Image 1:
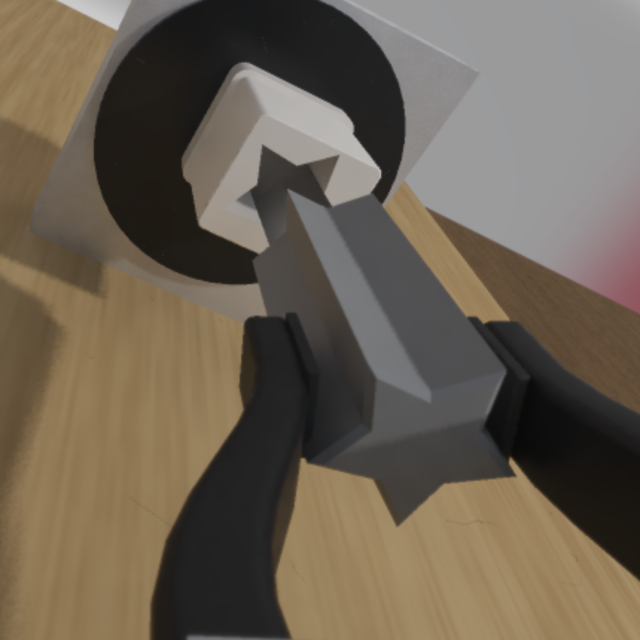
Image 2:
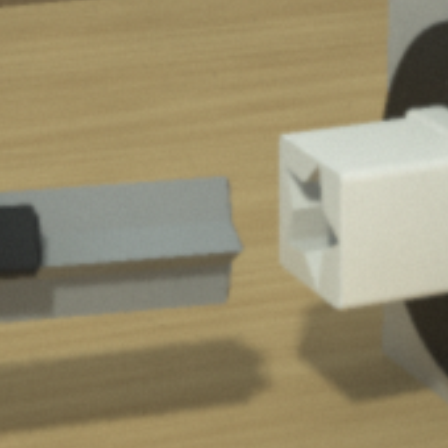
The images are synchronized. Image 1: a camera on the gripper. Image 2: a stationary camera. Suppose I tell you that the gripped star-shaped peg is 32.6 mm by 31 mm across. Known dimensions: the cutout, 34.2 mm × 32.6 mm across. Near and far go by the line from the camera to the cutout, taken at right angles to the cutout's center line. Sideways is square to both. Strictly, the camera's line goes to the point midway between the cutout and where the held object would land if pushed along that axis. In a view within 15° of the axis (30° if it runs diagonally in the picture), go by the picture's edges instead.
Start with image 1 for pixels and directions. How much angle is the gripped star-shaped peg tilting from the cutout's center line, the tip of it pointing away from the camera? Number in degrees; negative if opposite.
4
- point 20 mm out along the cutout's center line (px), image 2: (237, 231)
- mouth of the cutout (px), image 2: (309, 221)
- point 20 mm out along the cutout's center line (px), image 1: (302, 230)
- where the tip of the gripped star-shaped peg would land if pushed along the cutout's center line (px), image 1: (300, 201)
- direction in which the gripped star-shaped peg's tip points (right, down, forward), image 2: [0.95, -0.07, 0.30]
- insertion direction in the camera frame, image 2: [0.93, -0.13, 0.34]
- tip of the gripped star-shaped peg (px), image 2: (223, 235)
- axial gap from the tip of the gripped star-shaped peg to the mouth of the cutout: 25.3 mm
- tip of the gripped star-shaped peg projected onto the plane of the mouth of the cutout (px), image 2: (314, 221)
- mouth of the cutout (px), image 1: (288, 199)

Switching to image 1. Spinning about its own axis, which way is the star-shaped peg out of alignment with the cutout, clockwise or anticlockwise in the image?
It's out anticlockwise.

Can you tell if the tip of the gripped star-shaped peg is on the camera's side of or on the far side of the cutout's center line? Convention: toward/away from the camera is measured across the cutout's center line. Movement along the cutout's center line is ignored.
far side

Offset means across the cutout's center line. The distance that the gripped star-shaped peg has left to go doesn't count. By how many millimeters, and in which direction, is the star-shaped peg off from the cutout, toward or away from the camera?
2.1 mm away from the camera
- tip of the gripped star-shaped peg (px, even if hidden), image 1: (320, 242)
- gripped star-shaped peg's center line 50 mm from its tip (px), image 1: (370, 345)
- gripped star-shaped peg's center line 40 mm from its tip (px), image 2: (70, 247)

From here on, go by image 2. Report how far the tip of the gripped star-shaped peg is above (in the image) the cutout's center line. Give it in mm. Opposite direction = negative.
-0.3

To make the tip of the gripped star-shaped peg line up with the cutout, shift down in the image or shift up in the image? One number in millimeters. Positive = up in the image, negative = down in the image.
0.3
